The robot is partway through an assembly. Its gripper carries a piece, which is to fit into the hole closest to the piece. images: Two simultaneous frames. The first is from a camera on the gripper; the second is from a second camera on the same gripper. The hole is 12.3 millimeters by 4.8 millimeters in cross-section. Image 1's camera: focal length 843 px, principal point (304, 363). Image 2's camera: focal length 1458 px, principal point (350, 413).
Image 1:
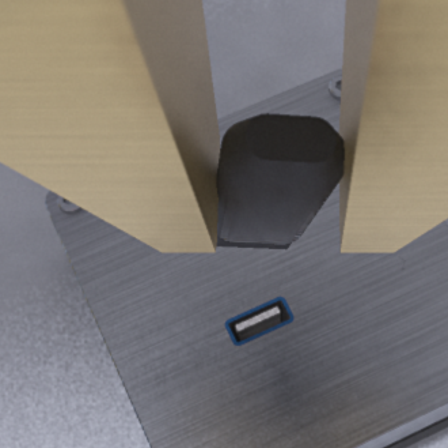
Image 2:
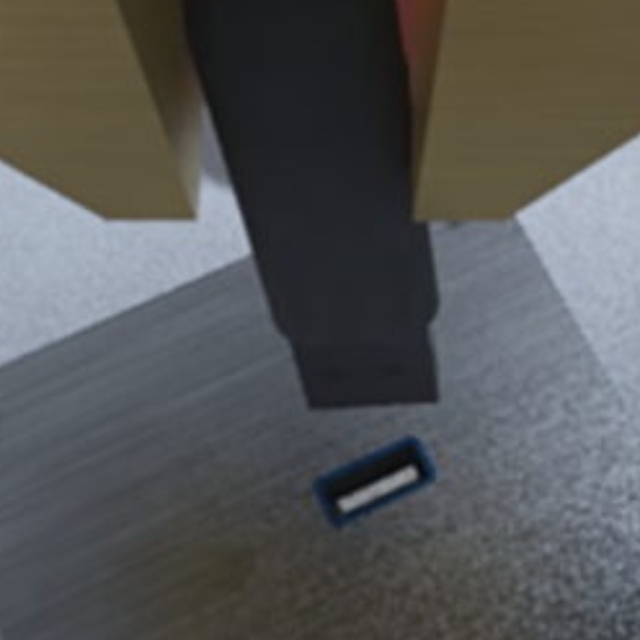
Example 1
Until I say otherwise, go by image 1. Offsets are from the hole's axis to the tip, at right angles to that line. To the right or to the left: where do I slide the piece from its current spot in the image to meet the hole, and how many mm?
To the left, 1 mm

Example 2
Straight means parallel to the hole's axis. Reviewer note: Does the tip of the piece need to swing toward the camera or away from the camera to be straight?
The tip needs to swing 16° toward the camera.

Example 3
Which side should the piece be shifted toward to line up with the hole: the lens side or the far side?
the lens side

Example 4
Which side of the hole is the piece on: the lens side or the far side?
the far side

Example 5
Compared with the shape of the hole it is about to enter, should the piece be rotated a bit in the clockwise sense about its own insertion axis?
No

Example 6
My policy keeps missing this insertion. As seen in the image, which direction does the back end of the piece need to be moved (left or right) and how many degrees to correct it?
Left, 6 degrees
